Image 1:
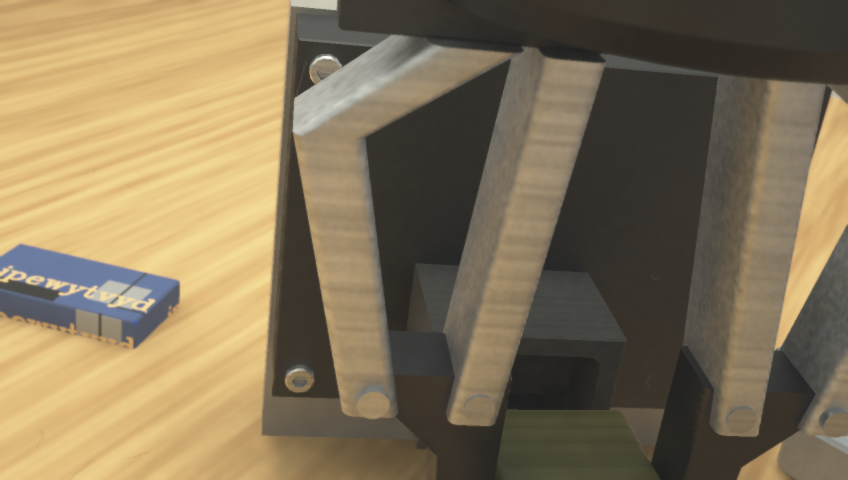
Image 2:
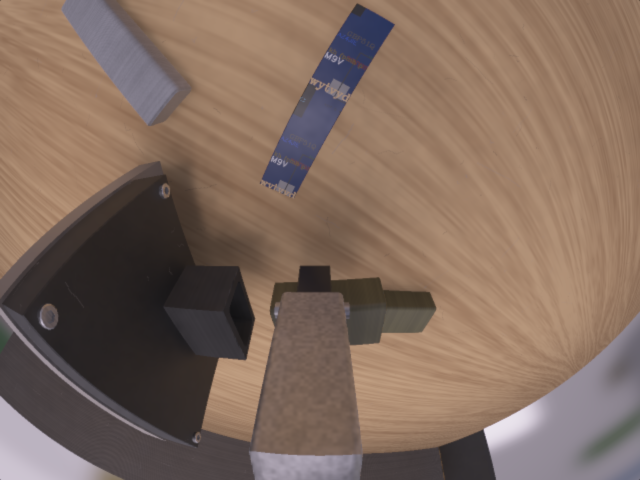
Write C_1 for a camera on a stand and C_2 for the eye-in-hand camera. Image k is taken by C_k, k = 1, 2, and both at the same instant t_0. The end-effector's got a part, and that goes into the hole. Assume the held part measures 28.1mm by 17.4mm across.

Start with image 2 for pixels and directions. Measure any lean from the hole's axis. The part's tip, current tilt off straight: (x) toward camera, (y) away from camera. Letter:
y

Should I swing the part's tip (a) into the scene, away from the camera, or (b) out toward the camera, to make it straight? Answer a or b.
b

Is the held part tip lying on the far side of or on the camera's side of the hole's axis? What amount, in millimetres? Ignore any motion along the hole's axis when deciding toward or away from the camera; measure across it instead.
camera's side, 0.1 mm

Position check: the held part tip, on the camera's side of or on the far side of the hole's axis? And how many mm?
camera's side, 0.1 mm

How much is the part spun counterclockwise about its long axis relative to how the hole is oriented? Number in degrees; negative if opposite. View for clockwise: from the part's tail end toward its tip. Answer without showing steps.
0.3

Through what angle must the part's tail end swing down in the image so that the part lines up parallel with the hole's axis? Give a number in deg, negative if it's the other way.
1.4
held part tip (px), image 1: [540, 450]
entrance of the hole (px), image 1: [520, 396]
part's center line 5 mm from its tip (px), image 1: [548, 468]
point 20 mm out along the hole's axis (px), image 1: [544, 461]
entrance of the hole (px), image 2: [242, 315]
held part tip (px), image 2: [278, 316]
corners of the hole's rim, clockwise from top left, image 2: [239, 278], [252, 319], [246, 349], [228, 310]
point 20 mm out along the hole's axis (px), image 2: [285, 316]
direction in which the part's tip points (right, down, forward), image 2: [-1.00, 0.06, 0.04]
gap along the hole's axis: 16.9 mm
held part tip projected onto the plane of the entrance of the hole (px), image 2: [242, 315]
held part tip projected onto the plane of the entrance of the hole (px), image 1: [521, 396]
